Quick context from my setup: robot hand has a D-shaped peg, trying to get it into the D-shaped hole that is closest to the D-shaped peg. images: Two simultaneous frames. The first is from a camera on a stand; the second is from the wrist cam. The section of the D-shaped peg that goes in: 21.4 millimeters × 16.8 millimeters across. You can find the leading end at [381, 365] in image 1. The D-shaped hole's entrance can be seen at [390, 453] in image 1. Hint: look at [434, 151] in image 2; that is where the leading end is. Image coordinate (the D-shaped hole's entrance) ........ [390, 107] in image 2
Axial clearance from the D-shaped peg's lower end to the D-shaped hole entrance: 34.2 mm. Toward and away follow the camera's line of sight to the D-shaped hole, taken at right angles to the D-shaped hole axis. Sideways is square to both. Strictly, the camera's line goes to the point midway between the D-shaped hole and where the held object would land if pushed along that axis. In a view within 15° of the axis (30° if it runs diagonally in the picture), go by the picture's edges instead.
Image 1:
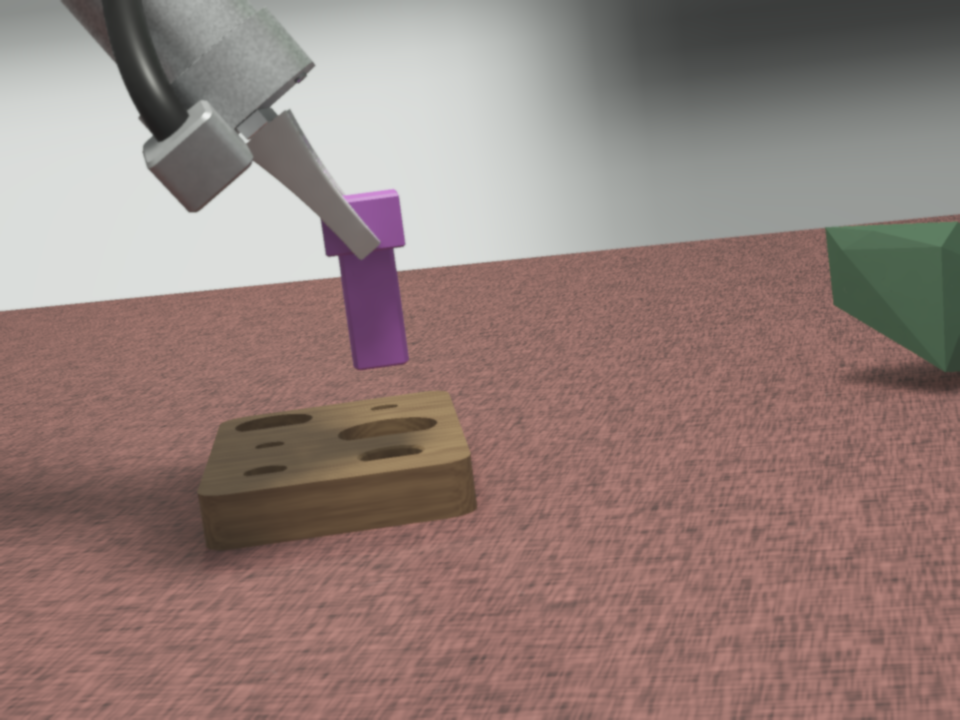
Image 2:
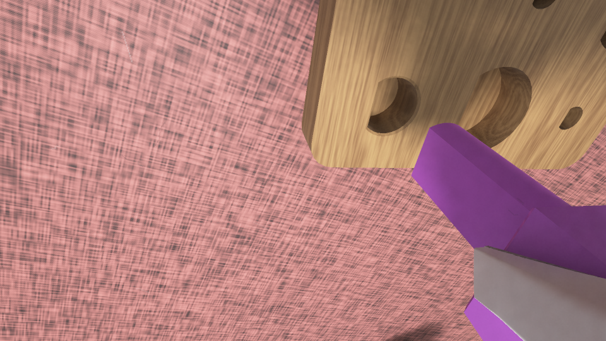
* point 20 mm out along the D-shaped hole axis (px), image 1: [383, 402]
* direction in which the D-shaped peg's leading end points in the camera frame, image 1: [0.13, 0.98, 0.16]
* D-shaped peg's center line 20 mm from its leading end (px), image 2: [474, 187]
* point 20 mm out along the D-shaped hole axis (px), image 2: [414, 129]
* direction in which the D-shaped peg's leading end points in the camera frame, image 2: [-0.20, -0.55, 0.81]
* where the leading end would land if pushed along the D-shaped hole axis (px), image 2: [390, 110]
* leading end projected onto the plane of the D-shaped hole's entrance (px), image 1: [393, 452]
